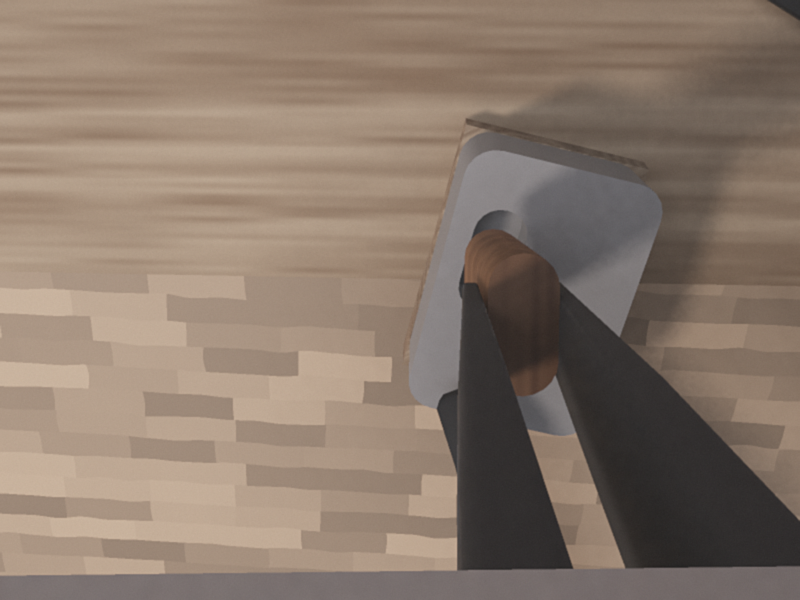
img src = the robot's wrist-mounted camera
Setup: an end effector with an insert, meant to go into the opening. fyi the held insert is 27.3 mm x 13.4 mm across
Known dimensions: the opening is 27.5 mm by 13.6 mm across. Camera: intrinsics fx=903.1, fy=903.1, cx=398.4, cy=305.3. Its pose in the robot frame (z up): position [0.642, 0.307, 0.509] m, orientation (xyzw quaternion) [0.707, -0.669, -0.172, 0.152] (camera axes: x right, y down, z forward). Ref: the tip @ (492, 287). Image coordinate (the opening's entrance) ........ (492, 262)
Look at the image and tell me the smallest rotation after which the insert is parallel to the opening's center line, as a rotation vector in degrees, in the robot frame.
[-2, -10, 0]
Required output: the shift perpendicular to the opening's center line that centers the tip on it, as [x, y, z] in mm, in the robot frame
[0.5, -1.3, -0.1]
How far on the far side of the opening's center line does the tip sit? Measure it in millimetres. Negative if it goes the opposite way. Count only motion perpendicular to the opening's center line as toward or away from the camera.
0
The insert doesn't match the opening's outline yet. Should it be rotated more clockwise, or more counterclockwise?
It should be rotated more clockwise.
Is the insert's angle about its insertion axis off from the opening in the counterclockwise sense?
Yes.
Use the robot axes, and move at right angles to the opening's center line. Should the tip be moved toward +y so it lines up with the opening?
No
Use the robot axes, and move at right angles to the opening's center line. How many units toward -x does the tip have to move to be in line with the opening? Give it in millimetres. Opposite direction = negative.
-1
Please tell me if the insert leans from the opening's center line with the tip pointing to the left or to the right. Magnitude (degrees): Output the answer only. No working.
Left, 5.2°
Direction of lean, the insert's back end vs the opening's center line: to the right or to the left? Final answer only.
Right
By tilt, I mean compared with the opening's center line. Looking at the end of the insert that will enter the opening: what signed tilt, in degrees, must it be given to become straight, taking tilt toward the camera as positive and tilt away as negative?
9.3°
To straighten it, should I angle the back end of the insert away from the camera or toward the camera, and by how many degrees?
Away from the camera, 9.3 degrees
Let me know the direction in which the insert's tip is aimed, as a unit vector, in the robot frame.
[-0.27, 0.05, -0.96]
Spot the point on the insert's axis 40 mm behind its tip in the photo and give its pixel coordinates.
(520, 321)
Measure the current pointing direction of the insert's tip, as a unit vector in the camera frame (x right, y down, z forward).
[-0.03, -0.19, 0.98]
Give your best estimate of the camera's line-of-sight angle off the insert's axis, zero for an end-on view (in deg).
12.1°
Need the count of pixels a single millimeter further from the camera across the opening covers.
3.8
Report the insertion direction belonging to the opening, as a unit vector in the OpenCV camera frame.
[0.02, -0.36, 0.93]
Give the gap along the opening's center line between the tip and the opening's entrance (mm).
17 mm
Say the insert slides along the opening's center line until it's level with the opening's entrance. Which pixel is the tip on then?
(487, 263)
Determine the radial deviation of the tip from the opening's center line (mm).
1 mm
